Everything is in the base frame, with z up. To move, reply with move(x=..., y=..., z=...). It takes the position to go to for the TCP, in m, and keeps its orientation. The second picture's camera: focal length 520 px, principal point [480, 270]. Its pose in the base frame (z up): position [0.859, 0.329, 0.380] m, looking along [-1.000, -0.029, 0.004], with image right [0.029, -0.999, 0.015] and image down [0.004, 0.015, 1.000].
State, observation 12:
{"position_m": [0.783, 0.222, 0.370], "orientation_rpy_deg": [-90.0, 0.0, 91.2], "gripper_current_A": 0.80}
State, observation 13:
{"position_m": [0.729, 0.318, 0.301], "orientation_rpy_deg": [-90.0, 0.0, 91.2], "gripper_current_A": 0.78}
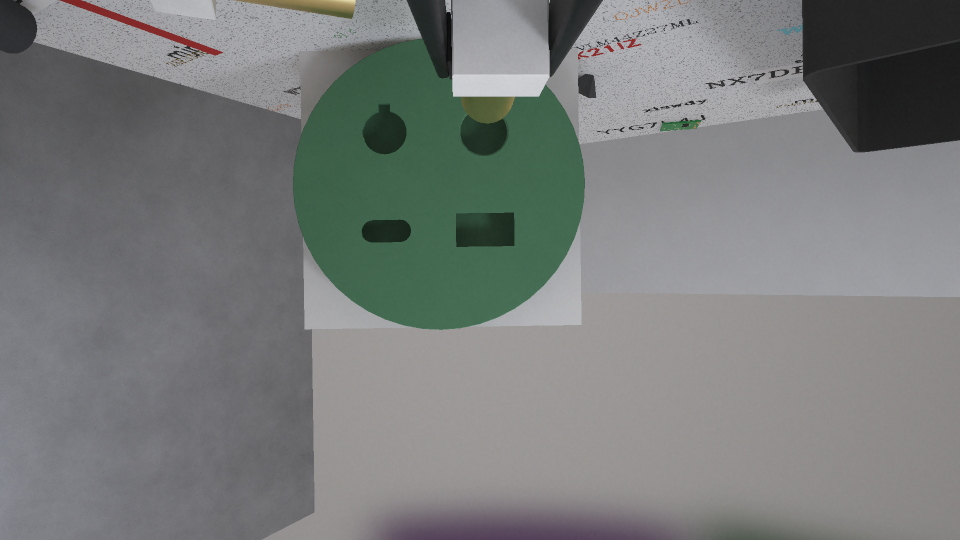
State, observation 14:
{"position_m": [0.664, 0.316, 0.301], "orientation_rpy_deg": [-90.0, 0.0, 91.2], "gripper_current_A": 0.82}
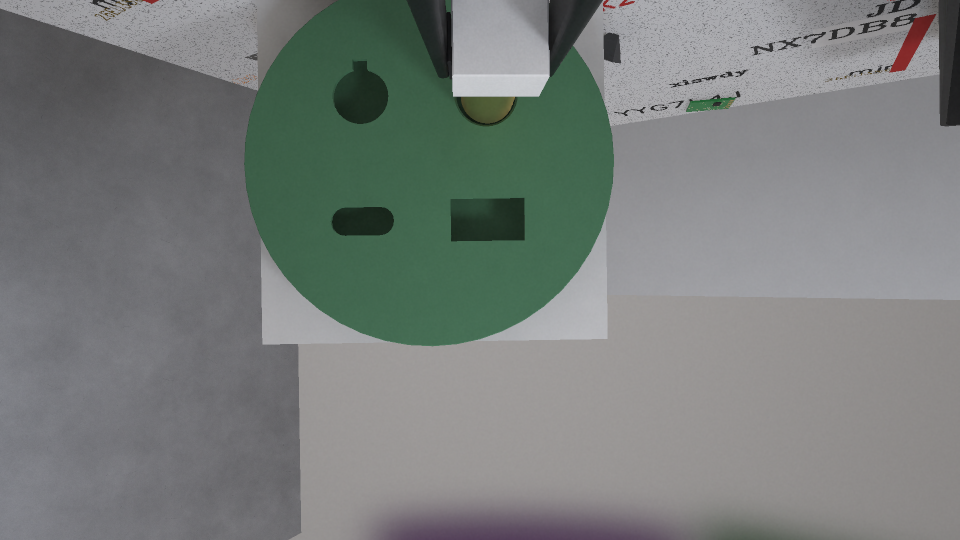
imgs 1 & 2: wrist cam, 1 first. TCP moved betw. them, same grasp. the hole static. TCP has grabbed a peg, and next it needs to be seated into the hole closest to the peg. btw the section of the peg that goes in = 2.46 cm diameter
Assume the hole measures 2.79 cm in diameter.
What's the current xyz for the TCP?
[0.664, 0.316, 0.301]
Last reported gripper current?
0.82 A
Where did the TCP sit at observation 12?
[0.783, 0.222, 0.370]
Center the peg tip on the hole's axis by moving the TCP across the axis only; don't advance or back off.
move(x=0.664, y=0.316, z=0.300)
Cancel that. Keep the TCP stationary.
move(x=0.664, y=0.316, z=0.301)
